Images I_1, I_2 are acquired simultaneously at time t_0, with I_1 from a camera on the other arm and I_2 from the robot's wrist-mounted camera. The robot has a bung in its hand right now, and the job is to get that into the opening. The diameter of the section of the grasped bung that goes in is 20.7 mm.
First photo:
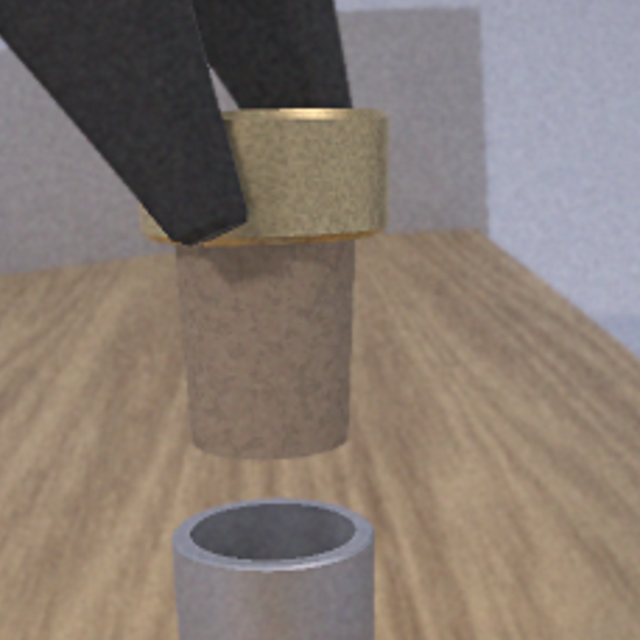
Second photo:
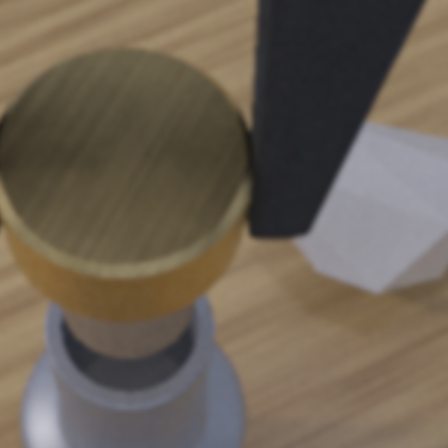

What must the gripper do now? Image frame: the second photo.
It's lined up and straight, so guide it straight in.
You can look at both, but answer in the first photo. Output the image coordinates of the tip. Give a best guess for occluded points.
x=270, y=437
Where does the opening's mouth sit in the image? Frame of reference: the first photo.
x=273, y=530
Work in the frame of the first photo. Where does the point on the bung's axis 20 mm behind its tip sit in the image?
x=266, y=277
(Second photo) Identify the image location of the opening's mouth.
x=129, y=324
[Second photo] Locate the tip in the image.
x=128, y=292
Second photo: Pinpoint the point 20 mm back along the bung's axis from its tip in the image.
x=125, y=231
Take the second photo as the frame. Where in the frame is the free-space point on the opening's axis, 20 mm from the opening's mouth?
x=127, y=270
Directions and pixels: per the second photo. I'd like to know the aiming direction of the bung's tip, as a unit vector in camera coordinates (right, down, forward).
[0.00, 0.50, 0.87]
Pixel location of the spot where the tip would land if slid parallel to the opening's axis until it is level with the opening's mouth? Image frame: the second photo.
x=129, y=324
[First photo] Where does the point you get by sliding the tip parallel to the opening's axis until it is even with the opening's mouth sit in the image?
x=272, y=530
